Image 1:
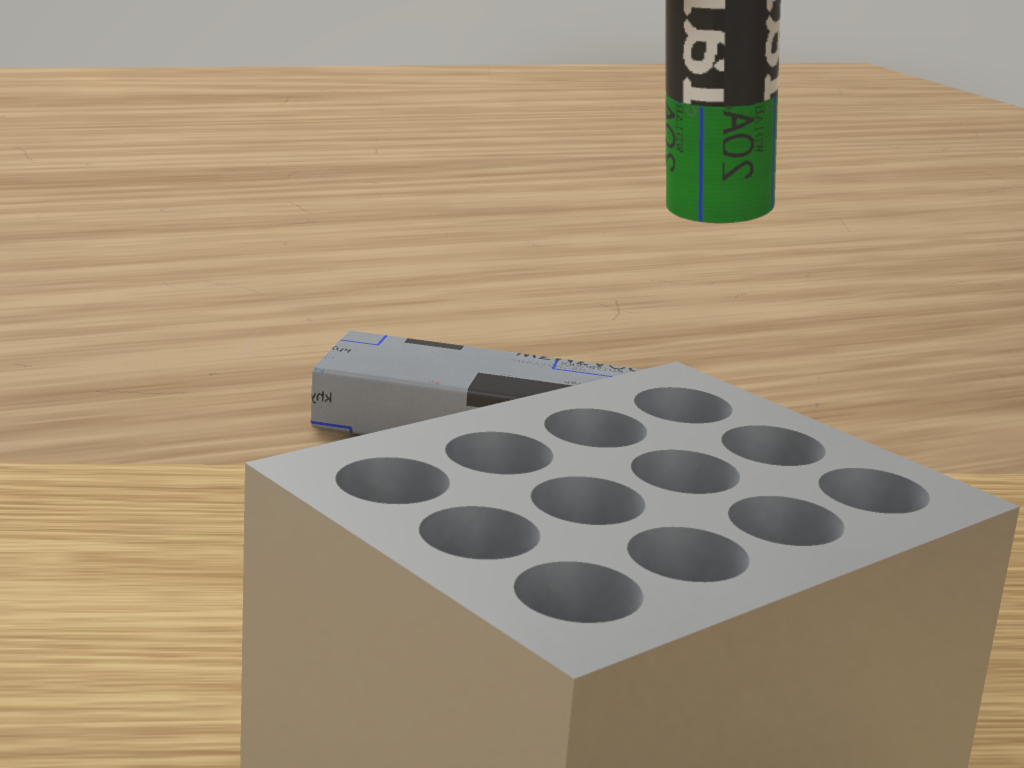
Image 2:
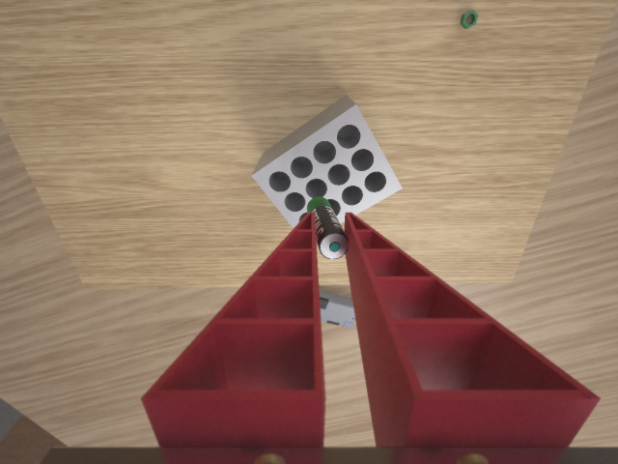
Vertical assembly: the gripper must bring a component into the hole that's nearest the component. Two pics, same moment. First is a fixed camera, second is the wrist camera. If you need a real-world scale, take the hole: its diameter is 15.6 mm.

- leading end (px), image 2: (318, 207)
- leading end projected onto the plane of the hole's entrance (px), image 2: (317, 184)
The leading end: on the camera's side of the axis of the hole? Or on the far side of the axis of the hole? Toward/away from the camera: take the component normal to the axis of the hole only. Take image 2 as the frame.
camera's side
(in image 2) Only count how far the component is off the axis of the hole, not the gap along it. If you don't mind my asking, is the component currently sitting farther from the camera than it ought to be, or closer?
closer
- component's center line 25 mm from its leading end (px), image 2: (325, 224)
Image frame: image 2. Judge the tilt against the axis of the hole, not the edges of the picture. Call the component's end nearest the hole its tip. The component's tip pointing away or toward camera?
away
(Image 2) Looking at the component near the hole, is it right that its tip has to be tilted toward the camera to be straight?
Yes
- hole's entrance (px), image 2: (316, 188)
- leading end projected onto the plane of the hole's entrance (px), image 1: (687, 480)
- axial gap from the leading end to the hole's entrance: 40 mm
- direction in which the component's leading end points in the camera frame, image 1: [0.04, 0.90, 0.43]
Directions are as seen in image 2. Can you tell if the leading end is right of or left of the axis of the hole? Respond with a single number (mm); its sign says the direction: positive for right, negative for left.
+1
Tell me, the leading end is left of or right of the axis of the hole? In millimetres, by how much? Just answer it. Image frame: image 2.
1 mm right
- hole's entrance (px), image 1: (685, 471)
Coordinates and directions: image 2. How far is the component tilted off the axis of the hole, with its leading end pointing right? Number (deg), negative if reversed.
-7
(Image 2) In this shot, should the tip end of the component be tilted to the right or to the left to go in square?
It should be tilted to the right.
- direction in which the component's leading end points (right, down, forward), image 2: [-0.12, -0.42, 0.90]
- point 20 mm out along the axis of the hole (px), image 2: (316, 199)
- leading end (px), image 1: (720, 206)
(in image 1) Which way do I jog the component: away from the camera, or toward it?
away
